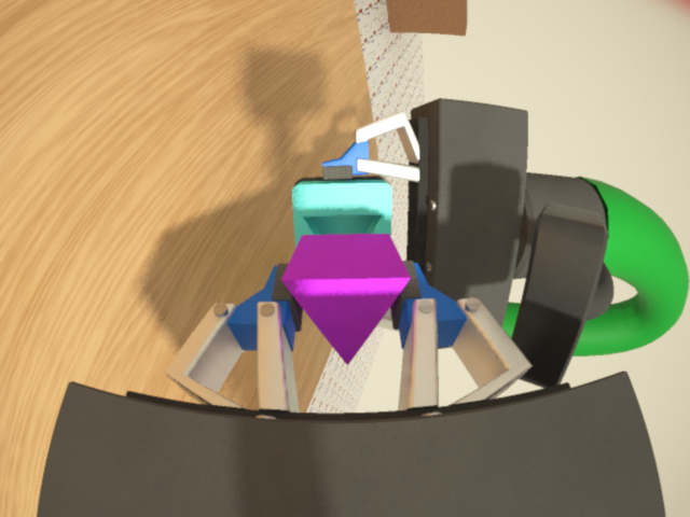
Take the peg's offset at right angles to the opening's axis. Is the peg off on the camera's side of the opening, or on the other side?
the other side

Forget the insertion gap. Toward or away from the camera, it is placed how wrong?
Too far away from the camera

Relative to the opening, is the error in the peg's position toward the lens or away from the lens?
Away from the lens

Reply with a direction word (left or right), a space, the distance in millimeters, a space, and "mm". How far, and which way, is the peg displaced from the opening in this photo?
right 1.3 mm

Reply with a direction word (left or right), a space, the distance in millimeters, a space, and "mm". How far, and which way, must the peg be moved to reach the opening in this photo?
left 1.3 mm
